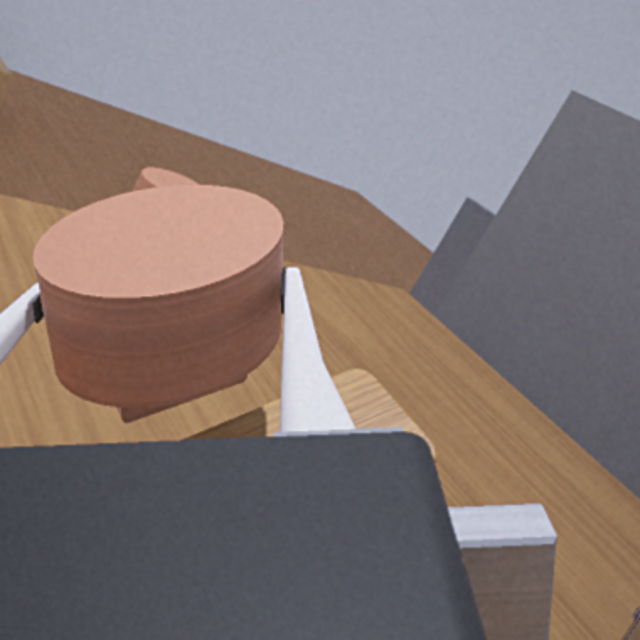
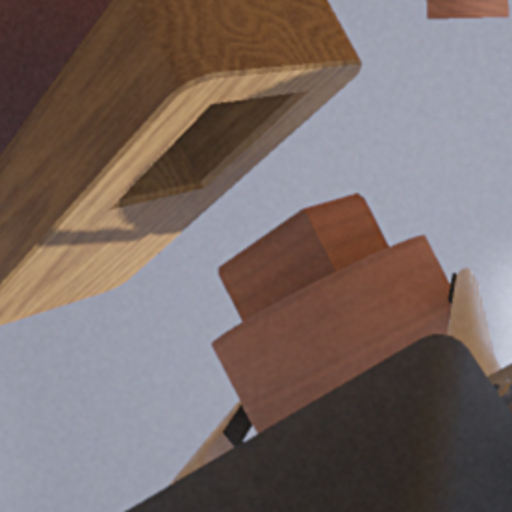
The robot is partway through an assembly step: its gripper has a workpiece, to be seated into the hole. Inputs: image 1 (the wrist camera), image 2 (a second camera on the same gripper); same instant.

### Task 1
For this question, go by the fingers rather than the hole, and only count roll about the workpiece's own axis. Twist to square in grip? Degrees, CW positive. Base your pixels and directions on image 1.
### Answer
+28°

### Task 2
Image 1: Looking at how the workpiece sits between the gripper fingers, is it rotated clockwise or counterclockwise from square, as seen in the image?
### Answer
Counterclockwise

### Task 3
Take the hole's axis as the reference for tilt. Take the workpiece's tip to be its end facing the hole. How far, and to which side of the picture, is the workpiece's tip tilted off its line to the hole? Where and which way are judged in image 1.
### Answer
2° to the left

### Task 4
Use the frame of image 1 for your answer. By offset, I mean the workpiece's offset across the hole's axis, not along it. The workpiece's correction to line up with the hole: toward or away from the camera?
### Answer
Toward

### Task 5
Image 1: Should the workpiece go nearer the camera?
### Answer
Yes

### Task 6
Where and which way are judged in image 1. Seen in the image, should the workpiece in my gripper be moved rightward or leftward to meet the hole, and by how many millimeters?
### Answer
Leftward, 15.1 mm

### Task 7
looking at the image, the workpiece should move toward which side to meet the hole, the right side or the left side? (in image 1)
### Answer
the left side

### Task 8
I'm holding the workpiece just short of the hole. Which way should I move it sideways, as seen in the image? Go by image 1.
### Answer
Left.
